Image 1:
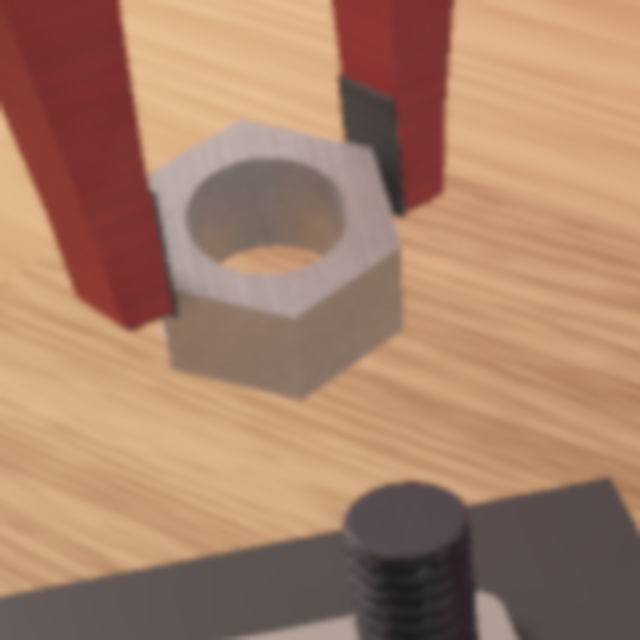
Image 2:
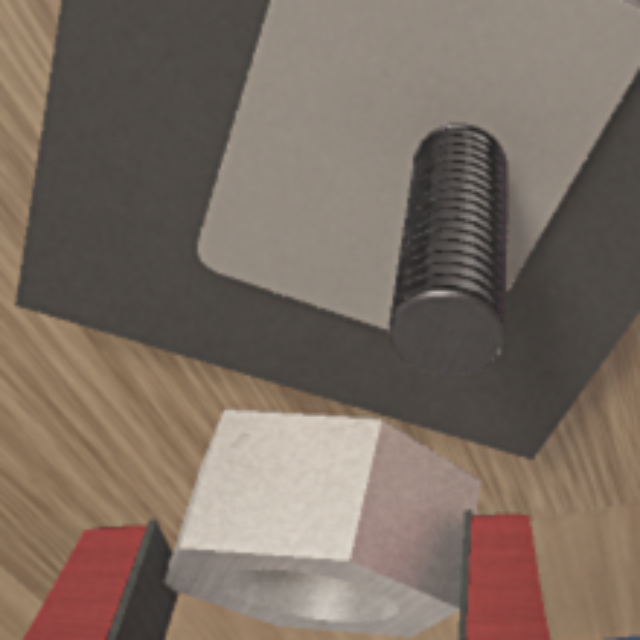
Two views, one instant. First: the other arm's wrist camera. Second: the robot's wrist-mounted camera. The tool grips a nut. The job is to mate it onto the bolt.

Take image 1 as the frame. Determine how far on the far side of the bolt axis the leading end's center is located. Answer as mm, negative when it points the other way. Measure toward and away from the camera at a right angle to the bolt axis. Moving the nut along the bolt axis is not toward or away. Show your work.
Image 1: leading end at [275, 301], bolt at [405, 515]
Image 2: leading end at [341, 469], bolt at [446, 337]
Let g be the gap along the axis, d the offset away from image 1's camera, and s the offset to the right in image 1
s ≈ -11.8 mm
In image 1 it looks 25.2 mm out along the axis: 0.8 g + 0.6 d + 0.02 s = 25.2
In image 2 it looks 14.6 mm out along the axis: 0.67 g - 0.67 d + 0.32 s = 14.6
Solving: g = 29.9 mm, d = 2.5 mm
=> 2.5
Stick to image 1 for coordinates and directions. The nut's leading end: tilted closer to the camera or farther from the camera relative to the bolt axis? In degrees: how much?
Farther, 18°
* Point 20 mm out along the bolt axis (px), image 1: [390, 376]
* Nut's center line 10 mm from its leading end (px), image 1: [269, 238]
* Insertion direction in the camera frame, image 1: [0.02, 0.78, 0.63]
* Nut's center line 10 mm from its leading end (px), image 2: [318, 561]
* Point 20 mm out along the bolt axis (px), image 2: [437, 449]
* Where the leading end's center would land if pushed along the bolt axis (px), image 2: [373, 288]
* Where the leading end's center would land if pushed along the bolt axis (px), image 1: [307, 516]
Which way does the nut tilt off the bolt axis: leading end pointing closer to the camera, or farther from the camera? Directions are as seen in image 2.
Closer
